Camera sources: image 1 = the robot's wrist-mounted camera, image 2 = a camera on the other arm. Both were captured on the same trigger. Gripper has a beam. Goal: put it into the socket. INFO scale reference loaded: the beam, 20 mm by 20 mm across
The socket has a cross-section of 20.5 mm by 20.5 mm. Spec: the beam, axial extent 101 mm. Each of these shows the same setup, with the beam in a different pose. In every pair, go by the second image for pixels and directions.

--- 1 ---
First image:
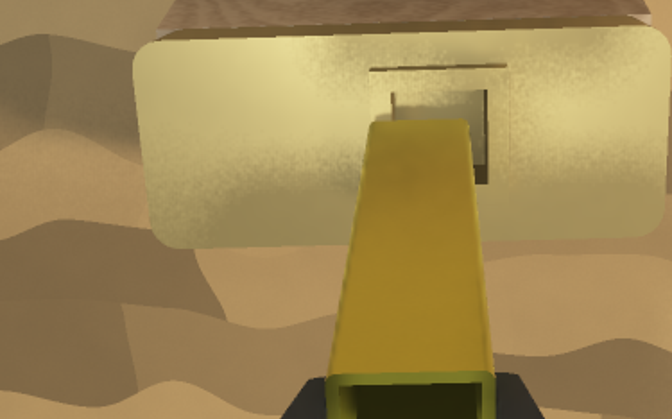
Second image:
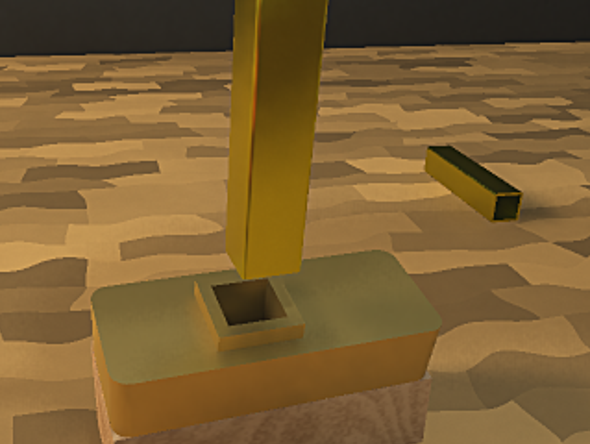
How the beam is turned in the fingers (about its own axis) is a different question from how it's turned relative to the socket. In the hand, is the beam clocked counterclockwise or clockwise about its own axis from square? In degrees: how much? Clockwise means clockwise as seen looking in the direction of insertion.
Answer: 0°
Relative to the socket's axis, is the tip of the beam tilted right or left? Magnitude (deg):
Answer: right, 2°
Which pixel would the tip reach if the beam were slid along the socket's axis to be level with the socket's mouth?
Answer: (257, 294)

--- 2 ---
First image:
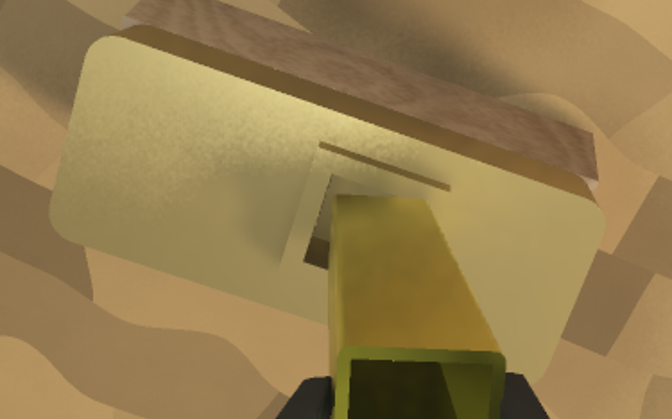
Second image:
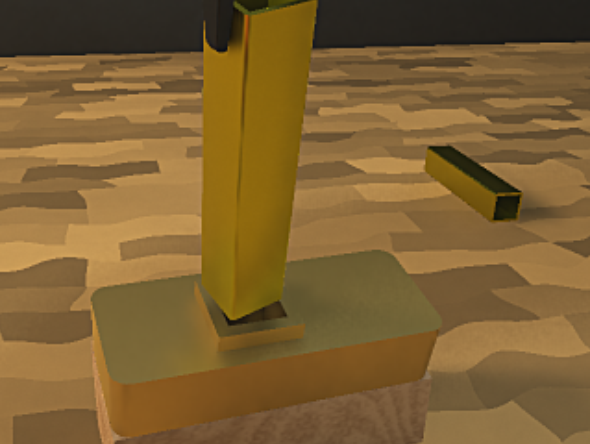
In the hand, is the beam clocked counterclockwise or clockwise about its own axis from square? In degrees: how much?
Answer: clockwise, 6°
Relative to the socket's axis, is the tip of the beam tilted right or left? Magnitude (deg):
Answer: right, 2°
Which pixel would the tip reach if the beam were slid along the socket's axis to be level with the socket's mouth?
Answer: (239, 304)

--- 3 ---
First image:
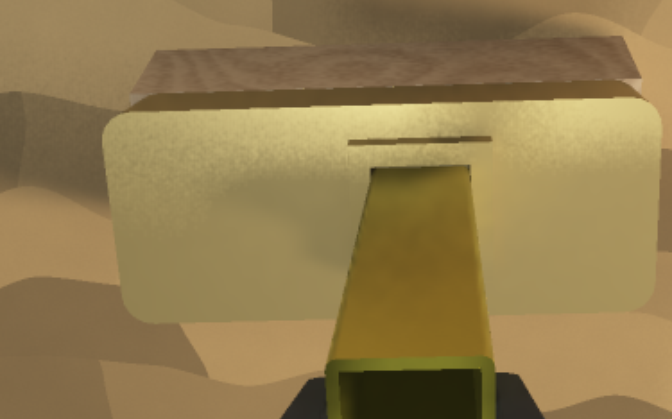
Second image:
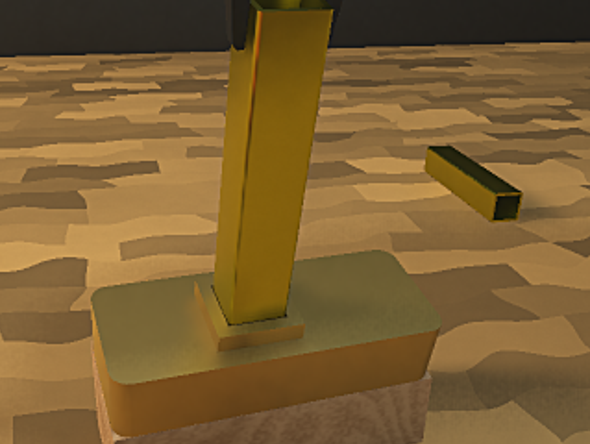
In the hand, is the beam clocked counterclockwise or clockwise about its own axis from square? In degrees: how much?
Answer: 0°
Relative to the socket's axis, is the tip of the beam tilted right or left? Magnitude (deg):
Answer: 0°
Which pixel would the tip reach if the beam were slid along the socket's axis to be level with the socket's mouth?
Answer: (248, 301)

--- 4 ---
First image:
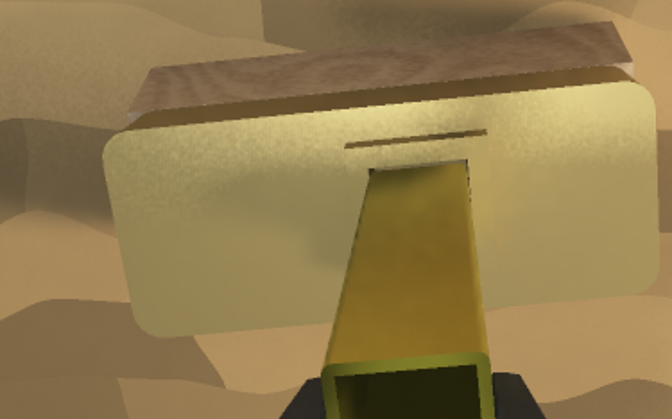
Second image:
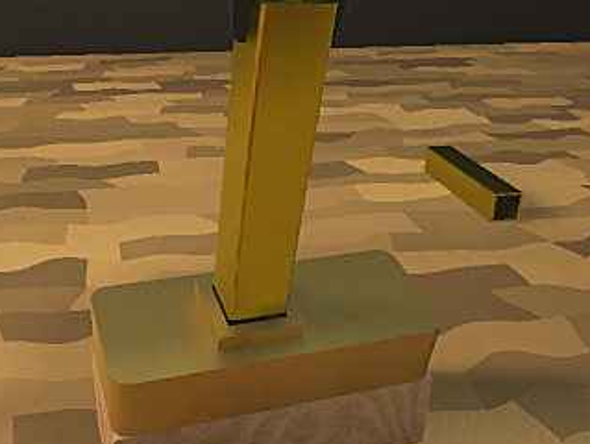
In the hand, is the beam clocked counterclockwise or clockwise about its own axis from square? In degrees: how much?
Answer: counterclockwise, 4°
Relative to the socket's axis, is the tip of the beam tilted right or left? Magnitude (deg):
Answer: 0°
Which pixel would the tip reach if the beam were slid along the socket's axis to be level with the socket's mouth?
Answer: (249, 301)

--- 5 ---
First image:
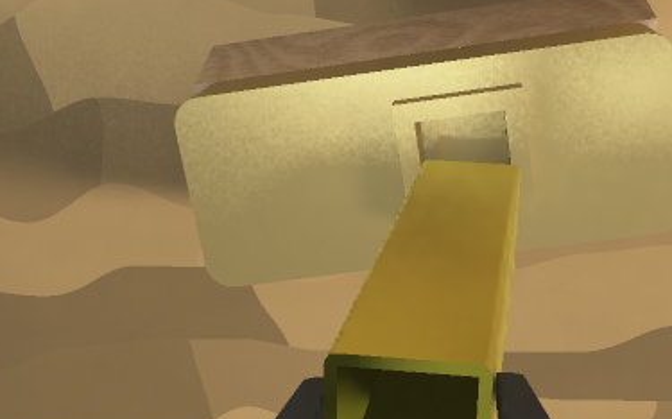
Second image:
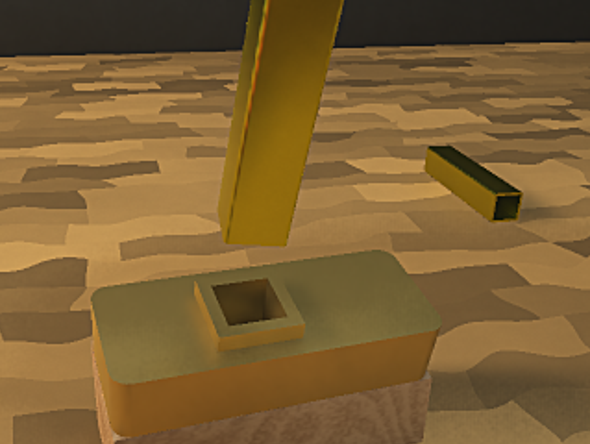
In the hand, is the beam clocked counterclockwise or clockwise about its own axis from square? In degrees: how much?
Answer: clockwise, 4°
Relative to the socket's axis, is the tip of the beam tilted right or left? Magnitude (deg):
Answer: left, 4°
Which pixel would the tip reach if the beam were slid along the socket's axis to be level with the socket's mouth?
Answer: (244, 293)

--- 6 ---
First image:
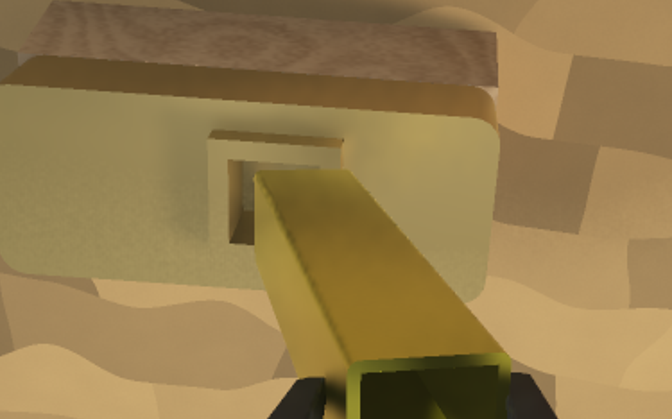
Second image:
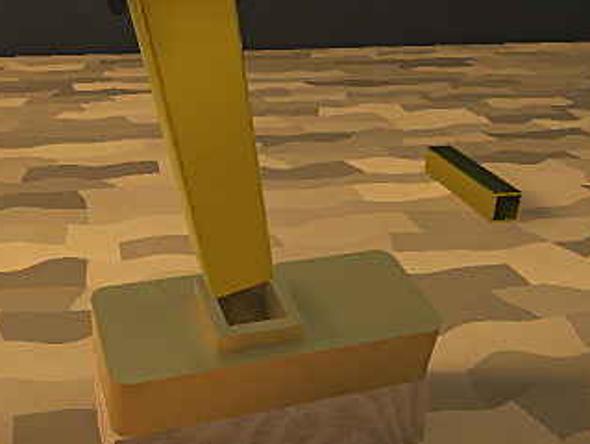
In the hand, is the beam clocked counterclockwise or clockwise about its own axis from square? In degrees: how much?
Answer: clockwise, 4°
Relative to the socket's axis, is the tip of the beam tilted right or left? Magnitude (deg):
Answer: right, 11°
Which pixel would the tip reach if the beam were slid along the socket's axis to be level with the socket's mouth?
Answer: (228, 320)
